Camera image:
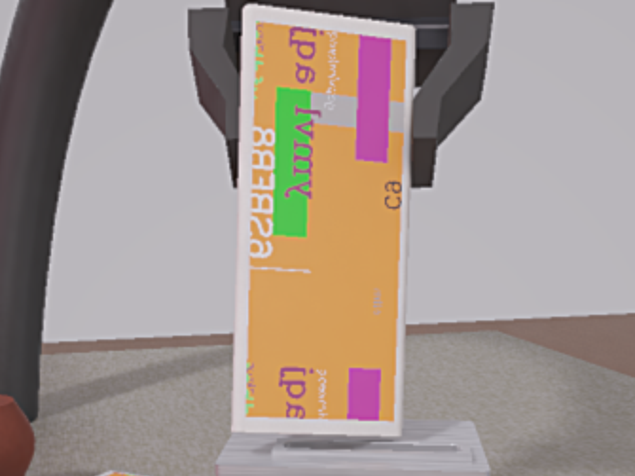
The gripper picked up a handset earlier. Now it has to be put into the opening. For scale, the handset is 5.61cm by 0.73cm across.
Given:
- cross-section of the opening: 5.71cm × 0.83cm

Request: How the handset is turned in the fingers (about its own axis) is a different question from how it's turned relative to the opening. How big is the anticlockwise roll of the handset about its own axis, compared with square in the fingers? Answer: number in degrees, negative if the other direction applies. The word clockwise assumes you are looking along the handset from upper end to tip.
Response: +17
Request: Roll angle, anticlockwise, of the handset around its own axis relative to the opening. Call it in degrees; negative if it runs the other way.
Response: +17
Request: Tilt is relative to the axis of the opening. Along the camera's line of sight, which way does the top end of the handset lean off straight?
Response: Away from the camera
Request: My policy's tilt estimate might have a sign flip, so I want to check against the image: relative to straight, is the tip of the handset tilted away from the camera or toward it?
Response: The tip is tilted toward the camera.
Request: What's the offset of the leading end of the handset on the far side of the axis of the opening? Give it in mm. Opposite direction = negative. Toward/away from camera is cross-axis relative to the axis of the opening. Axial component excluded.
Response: +1.5
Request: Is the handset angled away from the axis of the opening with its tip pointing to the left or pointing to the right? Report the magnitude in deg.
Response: Left, 1°
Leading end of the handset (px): (318, 434)
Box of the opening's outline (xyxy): [284, 440, 460, 451]
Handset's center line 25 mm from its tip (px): (320, 357)
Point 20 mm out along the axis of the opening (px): (372, 385)
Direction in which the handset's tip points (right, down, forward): [-0.03, 1.00, 0.03]
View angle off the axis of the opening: 73°
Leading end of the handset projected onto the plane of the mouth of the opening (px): (318, 444)
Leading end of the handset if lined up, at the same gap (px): (371, 436)
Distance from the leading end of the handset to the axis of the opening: 17.4 mm
